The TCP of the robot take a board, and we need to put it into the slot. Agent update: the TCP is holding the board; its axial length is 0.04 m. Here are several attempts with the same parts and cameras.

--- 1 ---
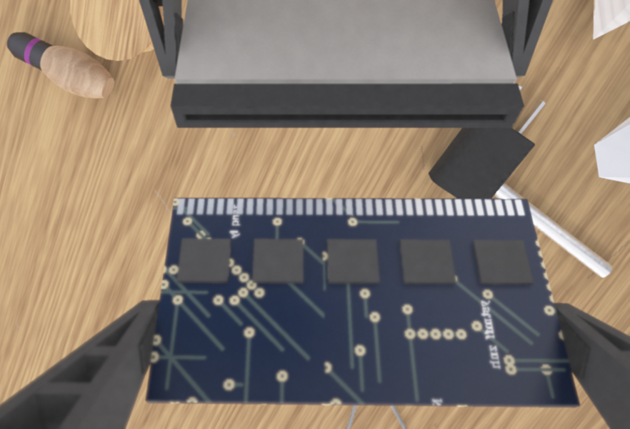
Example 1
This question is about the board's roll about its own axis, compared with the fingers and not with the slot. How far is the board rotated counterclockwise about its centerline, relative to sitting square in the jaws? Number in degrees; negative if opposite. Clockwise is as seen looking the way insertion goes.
0

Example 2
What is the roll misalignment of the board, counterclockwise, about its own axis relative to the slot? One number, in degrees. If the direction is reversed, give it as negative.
0

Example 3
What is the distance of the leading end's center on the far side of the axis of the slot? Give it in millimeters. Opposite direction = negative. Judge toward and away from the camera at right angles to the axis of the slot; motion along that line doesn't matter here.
0.0

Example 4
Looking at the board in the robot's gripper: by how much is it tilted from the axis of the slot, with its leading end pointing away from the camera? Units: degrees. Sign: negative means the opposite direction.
0
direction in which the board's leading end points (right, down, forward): [0.01, -0.87, 0.49]

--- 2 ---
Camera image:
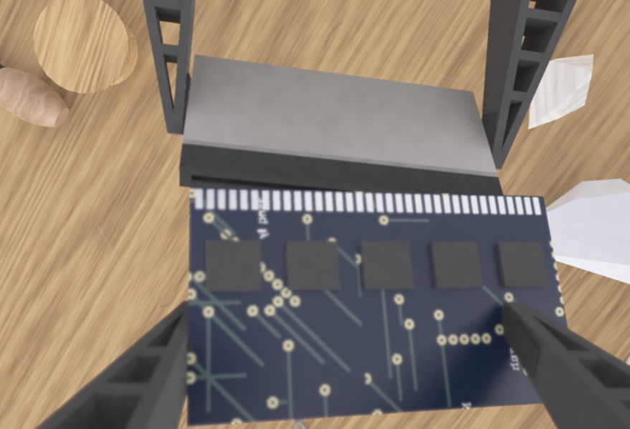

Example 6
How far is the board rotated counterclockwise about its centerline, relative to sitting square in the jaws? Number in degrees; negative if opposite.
-12

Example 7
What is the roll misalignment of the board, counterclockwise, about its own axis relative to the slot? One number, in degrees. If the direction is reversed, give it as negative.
-1

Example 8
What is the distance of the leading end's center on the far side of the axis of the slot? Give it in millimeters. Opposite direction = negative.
-16.8

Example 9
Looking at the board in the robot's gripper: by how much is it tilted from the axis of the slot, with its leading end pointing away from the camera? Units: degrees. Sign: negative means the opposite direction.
-18
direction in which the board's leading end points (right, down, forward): [-0.04, -0.96, 0.27]

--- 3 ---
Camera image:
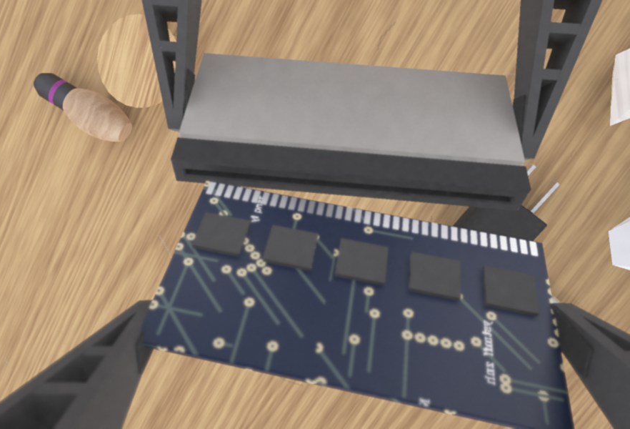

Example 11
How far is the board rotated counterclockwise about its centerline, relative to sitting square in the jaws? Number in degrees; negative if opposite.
-4

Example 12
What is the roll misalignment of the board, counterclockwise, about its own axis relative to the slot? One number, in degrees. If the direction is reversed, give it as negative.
-2

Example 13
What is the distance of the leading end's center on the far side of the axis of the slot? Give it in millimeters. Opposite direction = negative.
0.9

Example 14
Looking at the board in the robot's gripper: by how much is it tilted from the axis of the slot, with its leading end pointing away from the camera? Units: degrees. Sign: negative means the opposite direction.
7
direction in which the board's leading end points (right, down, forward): [0.20, -0.72, 0.66]

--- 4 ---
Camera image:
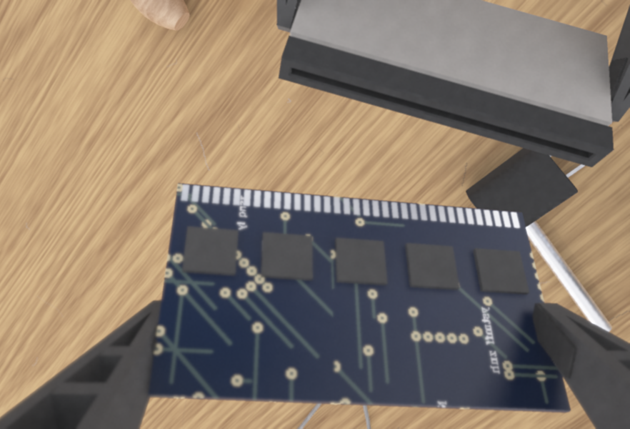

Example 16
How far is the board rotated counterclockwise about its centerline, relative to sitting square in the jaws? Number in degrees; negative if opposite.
-9

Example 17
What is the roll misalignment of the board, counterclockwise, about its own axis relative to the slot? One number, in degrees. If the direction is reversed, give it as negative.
-1

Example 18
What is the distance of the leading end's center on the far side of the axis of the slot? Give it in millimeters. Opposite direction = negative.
-3.6

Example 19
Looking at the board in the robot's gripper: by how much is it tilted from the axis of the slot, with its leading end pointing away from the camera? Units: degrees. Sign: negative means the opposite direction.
0
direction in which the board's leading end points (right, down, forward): [0.01, -0.87, 0.49]

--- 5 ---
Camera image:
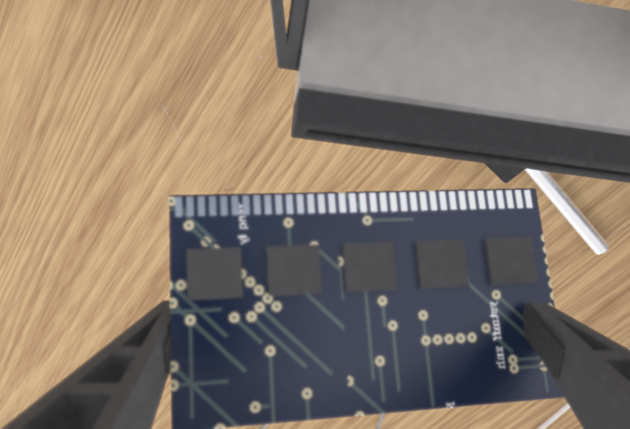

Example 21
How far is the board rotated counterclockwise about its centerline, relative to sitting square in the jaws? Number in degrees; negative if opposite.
-9

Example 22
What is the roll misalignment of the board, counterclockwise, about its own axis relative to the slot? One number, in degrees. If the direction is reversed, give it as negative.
-1

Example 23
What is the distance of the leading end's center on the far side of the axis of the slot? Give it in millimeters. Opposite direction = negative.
-8.2

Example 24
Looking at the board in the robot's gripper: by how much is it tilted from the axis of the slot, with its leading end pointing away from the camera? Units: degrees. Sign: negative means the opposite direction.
-6
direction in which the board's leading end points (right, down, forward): [-0.06, -0.98, 0.20]

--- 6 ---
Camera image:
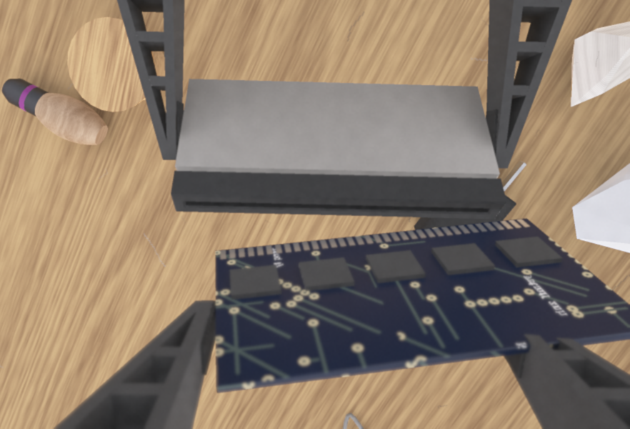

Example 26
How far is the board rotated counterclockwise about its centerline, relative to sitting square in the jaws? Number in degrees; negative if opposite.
2

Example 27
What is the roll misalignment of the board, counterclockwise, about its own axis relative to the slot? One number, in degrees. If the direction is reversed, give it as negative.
2

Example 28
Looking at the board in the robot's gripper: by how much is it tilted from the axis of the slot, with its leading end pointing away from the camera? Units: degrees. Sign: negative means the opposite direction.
30
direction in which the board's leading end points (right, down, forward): [-0.13, -0.45, 0.89]

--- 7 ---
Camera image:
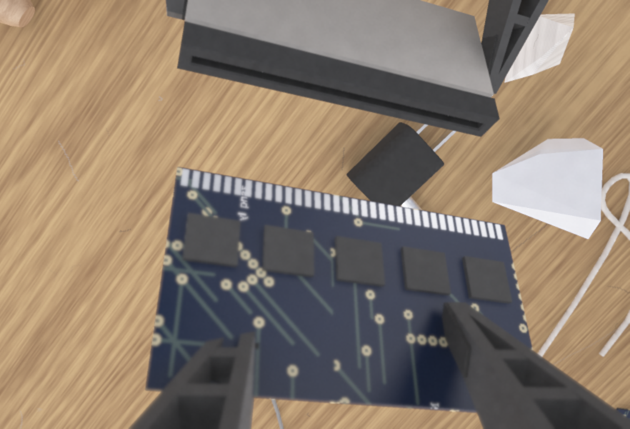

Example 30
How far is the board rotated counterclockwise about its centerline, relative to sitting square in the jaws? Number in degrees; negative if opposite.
-18

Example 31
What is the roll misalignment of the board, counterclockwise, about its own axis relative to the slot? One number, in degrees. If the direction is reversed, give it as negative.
0

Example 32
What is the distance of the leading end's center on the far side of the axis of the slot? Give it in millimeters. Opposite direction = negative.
0.0

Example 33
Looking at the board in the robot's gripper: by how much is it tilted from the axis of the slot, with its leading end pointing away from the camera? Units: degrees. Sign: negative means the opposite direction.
0
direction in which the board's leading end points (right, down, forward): [0.01, -0.87, 0.49]

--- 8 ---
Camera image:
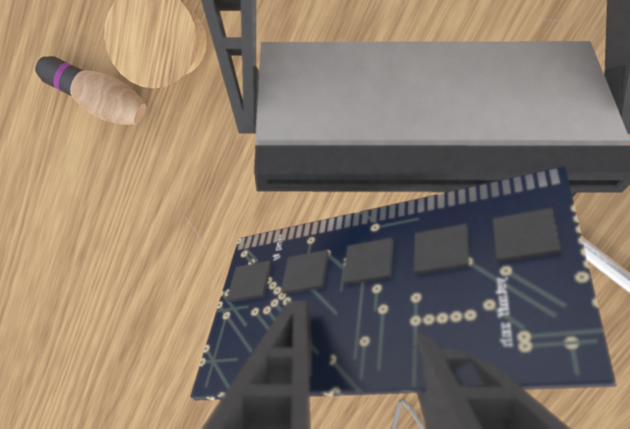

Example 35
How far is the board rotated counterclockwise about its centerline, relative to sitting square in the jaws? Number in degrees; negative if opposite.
29

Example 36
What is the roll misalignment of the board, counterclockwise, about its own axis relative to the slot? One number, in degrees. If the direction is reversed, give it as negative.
30

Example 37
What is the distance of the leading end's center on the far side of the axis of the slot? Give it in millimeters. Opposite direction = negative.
1.4

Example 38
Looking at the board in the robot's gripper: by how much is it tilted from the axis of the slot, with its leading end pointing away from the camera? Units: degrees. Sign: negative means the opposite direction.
12
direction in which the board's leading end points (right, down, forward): [0.18, -0.76, 0.63]
